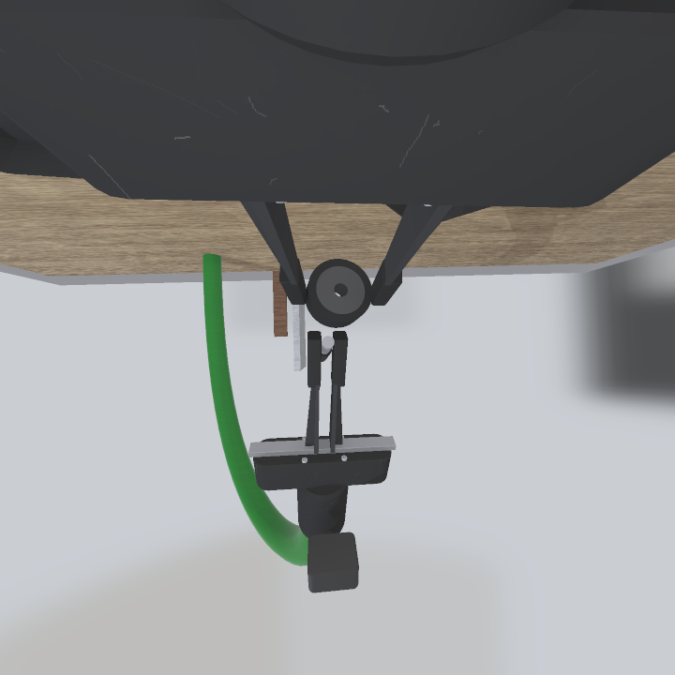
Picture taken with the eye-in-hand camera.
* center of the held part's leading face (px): (334, 298)
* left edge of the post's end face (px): (321, 341)
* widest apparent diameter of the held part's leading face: 60 px
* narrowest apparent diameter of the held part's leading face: 56 px
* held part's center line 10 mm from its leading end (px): (338, 294)
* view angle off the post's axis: 9°
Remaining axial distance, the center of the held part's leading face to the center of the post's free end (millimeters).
Unclear when looking along the axis: probably 0 to 18 mm. A side view would settle it.
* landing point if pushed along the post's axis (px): (334, 299)
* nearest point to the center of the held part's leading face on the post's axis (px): (328, 341)
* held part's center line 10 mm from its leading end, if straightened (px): (336, 294)
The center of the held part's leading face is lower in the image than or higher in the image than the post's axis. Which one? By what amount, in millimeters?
29.5 mm higher
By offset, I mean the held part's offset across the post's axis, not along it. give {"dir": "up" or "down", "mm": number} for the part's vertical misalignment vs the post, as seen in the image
{"dir": "up", "mm": 29.5}
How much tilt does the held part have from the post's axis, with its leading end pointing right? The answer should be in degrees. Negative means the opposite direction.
-7
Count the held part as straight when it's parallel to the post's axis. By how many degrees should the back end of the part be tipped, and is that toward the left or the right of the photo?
7°, toward the left.
